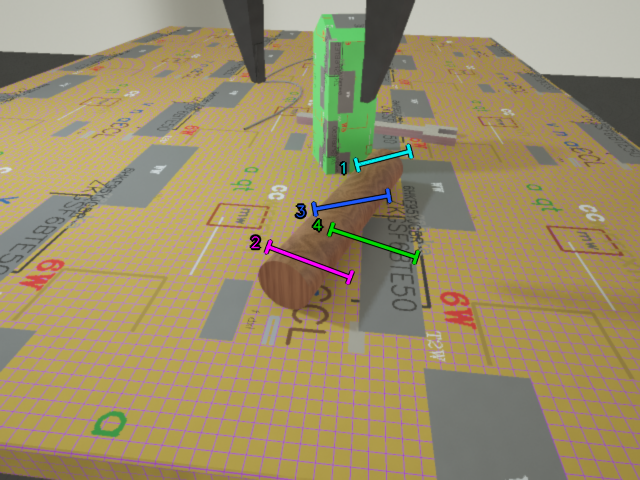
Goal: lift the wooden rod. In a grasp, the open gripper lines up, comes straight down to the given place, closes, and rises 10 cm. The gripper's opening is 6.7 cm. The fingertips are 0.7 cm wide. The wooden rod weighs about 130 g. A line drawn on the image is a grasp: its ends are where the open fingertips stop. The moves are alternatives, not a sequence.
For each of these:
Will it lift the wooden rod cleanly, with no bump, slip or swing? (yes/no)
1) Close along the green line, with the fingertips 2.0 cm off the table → no
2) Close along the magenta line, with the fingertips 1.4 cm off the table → yes
